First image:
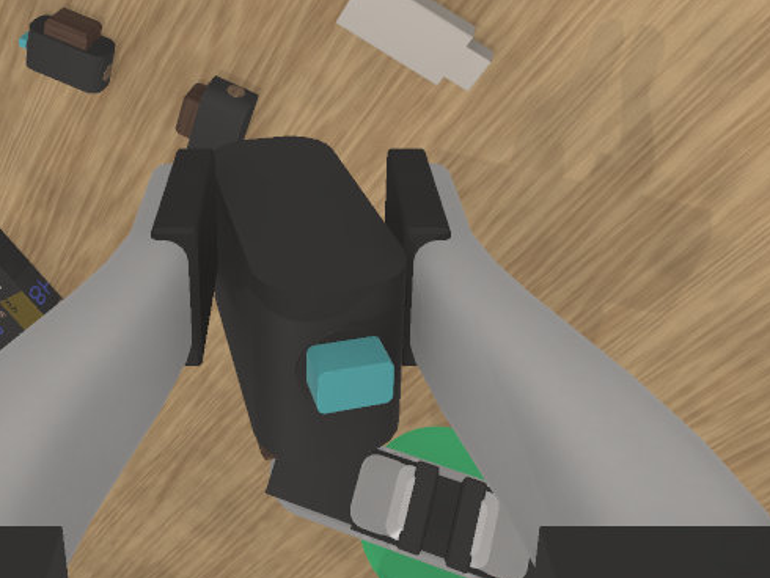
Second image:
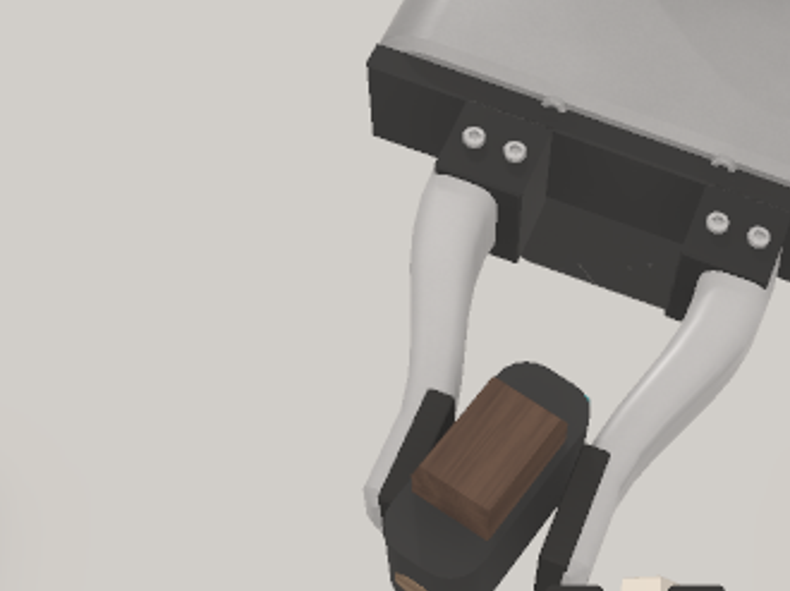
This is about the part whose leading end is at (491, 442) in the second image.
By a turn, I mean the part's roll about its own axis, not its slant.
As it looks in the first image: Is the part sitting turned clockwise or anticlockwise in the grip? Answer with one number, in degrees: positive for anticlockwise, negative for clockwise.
14.3

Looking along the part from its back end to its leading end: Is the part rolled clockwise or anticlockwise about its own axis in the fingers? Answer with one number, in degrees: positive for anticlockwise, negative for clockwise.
14.3

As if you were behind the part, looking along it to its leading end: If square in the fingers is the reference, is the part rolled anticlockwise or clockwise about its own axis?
Anticlockwise
